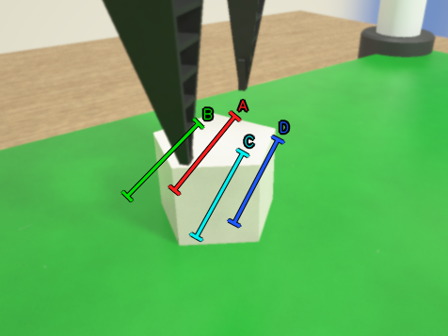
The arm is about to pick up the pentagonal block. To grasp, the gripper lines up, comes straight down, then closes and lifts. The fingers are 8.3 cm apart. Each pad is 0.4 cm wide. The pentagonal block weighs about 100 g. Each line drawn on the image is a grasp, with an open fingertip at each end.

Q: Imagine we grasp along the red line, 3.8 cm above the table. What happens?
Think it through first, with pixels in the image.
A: Open fingertips: (174, 190) and (234, 116)
Way in: clear.
The fingers overlap it by 0.5 cm from their tips.
Width at the pads: 5.9 cm
Once gripped, the pads press on it about 20° from head-on.
Weight: about 100 g
Center of mass: (216, 177), 0.4 cm horizontally from the middle of where it's gripped
The pads can hold that.
Answer: It's held firmly, and lifts cleanly.
